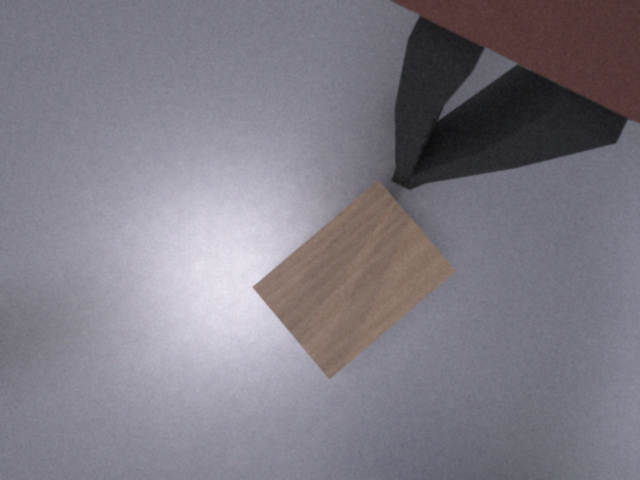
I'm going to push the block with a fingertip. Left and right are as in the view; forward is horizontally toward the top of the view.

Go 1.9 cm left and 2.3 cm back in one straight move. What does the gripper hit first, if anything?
The block
